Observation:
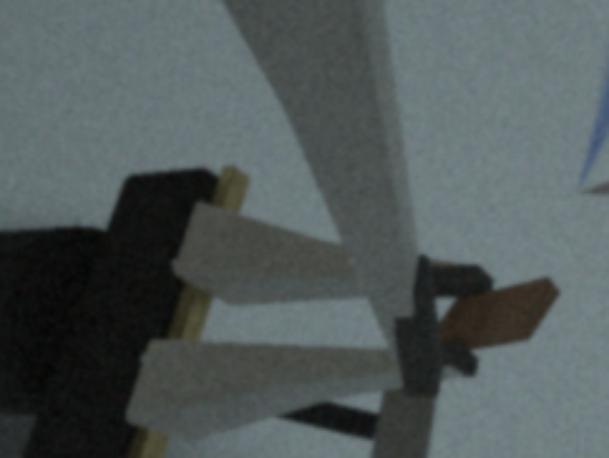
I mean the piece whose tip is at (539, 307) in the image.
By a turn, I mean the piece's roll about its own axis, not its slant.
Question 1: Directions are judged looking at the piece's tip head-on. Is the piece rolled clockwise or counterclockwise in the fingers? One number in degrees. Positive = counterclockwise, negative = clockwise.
-26
